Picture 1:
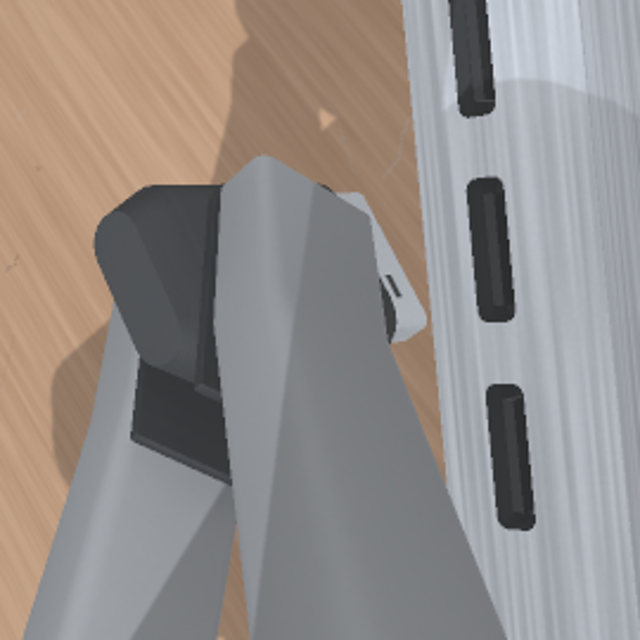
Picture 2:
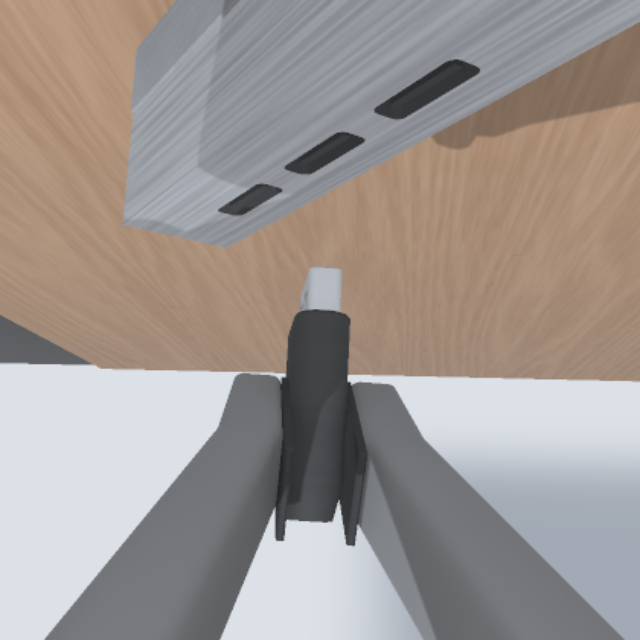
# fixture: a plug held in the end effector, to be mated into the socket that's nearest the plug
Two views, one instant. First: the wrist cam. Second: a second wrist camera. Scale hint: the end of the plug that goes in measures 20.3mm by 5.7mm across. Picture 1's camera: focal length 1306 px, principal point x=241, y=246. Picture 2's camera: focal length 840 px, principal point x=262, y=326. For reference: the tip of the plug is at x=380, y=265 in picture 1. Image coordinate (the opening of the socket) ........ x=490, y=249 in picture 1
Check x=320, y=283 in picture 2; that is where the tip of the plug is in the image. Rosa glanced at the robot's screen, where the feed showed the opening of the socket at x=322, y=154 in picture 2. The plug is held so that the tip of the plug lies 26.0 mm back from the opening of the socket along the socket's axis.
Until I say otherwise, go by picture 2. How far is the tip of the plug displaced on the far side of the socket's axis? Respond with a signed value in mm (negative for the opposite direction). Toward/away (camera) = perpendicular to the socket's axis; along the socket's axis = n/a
-1

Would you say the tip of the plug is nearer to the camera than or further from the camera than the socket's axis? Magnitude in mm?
1 mm nearer

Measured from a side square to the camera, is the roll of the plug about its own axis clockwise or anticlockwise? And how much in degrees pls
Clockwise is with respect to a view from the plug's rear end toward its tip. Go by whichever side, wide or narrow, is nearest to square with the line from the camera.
6° clockwise

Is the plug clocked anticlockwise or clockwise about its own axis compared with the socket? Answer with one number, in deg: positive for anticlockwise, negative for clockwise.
+27

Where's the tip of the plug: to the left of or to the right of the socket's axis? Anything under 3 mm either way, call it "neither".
neither

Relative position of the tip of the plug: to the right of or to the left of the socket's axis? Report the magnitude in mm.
0 mm

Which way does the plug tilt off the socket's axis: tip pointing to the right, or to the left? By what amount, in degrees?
1° right
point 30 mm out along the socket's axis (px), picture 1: x=360, y=260
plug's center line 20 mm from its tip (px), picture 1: x=279, y=274
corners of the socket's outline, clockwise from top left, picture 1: x=465, y=179, x=502, y=174, x=516, y=321, x=478, y=323
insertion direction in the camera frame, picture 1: [0.69, -0.04, 0.72]
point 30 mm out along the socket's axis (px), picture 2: x=317, y=304
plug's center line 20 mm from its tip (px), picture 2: x=314, y=389
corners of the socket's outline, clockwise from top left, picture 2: x=280, y=168, x=340, y=130, x=369, y=139, x=307, y=176
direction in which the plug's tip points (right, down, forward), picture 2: [0.07, -0.97, 0.23]
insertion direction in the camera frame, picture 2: [0.05, -0.97, 0.22]
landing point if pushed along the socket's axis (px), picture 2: x=325, y=153
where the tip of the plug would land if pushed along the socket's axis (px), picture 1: x=491, y=255

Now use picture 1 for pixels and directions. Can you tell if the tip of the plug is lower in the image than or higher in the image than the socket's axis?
lower

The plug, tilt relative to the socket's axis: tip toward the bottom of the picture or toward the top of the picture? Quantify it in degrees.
0°
